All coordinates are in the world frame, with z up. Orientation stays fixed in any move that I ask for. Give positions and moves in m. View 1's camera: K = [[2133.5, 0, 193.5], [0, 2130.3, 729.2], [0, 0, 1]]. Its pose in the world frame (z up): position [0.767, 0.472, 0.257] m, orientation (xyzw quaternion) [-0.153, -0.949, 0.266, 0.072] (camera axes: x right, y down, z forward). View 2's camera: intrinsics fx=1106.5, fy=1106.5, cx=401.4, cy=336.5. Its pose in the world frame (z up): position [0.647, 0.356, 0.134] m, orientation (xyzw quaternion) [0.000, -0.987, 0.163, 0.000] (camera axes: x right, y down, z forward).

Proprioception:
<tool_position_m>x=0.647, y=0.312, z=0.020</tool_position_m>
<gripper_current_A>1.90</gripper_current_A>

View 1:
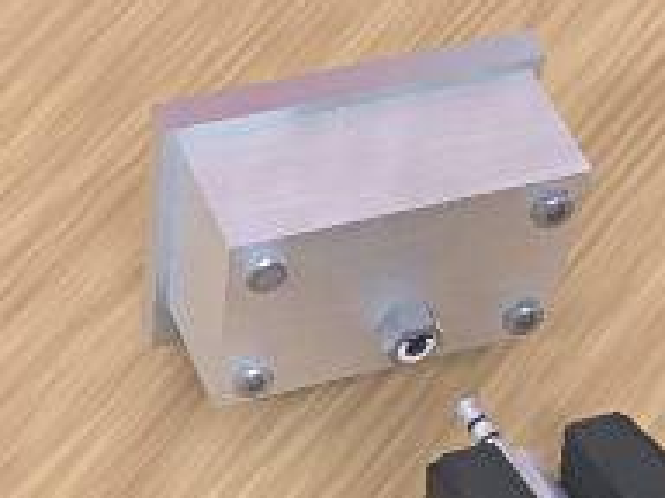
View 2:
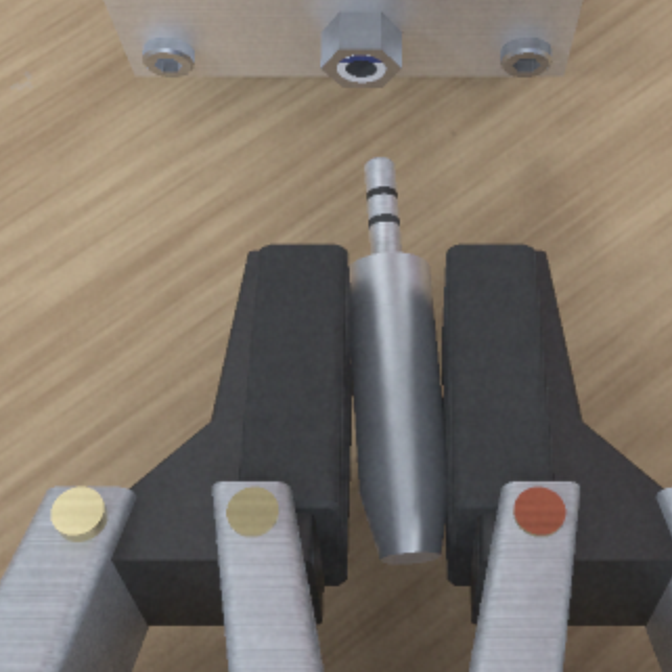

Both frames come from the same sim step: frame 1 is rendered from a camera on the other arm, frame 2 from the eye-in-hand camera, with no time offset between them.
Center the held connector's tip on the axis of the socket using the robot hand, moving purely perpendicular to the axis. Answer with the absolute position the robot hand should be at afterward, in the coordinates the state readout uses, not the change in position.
x=0.649, y=0.312, z=0.020
